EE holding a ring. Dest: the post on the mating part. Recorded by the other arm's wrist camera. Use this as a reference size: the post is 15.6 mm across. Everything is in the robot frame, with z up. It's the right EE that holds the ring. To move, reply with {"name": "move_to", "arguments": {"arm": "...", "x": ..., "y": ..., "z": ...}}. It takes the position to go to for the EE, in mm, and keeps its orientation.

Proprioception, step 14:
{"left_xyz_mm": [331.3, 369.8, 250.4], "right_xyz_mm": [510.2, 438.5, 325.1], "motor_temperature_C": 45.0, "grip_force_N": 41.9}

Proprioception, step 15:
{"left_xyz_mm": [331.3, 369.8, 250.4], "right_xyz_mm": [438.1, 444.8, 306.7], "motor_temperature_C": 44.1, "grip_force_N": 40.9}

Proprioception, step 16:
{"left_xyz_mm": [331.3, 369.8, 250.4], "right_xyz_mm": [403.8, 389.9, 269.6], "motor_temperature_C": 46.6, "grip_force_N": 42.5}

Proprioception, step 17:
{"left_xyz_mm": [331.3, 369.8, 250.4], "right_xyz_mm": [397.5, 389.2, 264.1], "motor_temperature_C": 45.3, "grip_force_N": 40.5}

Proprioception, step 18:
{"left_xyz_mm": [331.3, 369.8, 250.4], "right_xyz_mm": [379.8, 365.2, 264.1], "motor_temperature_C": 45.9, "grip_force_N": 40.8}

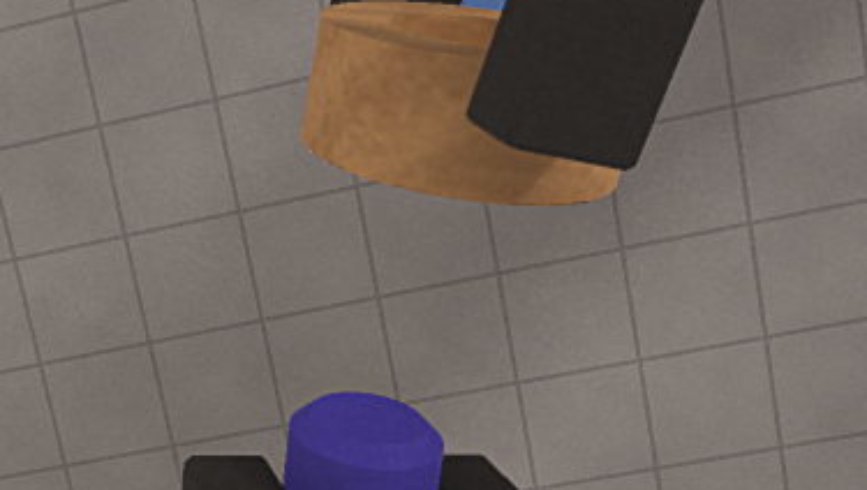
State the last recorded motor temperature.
45.9 C

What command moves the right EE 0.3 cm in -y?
{"name": "move_to", "arguments": {"arm": "right", "x": 379.8, "y": 362.2, "z": 264.1}}

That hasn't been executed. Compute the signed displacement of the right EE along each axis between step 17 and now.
[-17.7, -24.0, 0.0]

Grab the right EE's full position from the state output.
[379.8, 365.2, 264.1]
